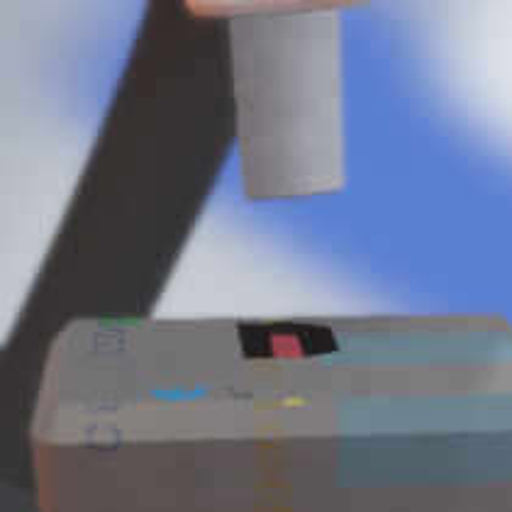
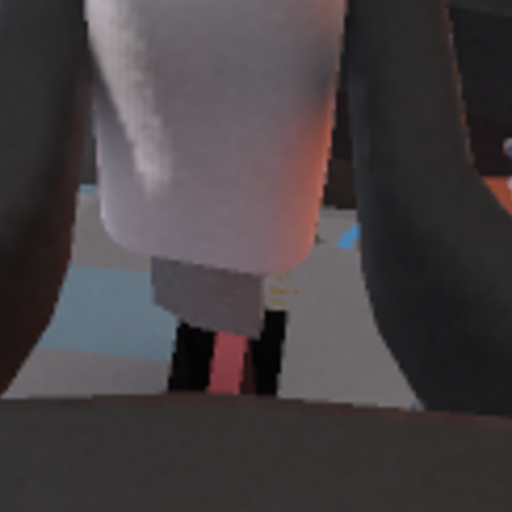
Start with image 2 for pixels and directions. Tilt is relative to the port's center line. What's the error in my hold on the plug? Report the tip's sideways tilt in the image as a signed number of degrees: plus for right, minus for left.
-4°
